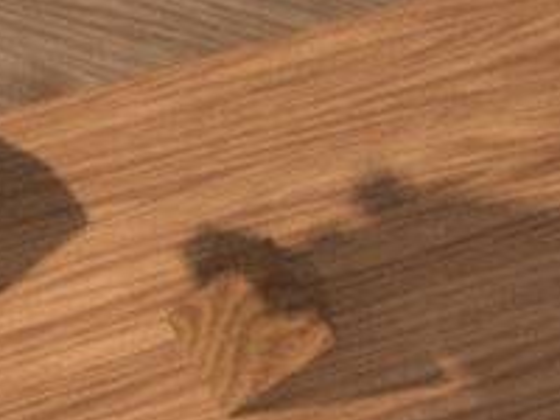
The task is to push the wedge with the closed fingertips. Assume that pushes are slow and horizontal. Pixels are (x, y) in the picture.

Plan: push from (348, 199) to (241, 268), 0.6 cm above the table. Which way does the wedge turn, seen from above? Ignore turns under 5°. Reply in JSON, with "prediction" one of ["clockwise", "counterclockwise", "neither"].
{"prediction": "counterclockwise"}
